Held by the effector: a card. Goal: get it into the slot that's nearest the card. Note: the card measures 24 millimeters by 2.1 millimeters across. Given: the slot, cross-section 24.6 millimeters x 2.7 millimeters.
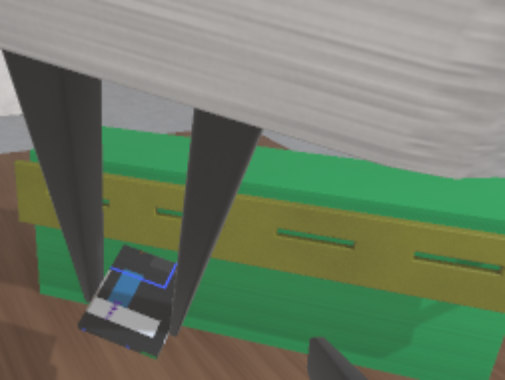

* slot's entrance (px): (188, 217)
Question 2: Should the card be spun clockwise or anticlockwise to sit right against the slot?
anticlockwise
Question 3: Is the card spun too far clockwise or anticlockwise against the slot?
clockwise
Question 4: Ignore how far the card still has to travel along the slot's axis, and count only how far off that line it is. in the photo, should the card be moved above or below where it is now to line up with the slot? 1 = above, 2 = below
1
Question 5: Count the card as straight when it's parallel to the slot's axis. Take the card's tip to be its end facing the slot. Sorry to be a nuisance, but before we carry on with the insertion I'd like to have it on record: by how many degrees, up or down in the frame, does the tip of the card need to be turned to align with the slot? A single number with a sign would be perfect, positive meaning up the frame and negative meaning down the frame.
-19.9°
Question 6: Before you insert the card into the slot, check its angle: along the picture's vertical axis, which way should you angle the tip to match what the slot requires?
Down
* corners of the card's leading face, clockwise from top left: (124, 243), (196, 270), (195, 274), (123, 248)
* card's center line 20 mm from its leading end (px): (133, 308)
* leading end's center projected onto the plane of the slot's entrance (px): (185, 221)
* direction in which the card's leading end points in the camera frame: [0.38, -0.69, 0.62]
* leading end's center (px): (159, 258)
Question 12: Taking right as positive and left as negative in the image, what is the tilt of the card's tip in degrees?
3.9°
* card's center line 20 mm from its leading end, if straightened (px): (136, 291)
